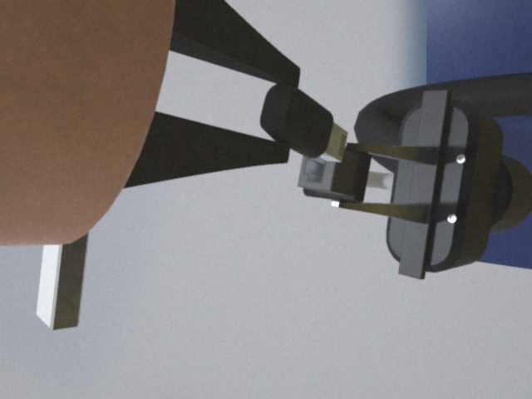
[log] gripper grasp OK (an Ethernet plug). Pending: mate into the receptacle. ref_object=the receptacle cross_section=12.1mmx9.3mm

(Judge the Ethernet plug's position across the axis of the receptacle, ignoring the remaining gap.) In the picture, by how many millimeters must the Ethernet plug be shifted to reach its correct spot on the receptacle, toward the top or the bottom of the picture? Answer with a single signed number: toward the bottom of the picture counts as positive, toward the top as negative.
+10.1 mm
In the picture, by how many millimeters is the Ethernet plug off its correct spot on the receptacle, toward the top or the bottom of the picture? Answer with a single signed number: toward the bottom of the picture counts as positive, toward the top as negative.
-10.1 mm
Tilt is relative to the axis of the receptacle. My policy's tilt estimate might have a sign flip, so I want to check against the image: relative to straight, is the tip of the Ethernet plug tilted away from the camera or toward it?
The tip is tilted away from the camera.
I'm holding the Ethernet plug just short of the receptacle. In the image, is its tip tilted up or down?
Down
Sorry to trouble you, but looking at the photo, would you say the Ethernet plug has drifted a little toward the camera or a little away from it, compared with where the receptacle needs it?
toward
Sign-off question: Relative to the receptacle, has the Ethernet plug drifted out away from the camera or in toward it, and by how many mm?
In toward the camera, 9.6 mm
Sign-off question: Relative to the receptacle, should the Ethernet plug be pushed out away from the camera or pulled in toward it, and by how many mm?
Out away from the camera, 9.6 mm
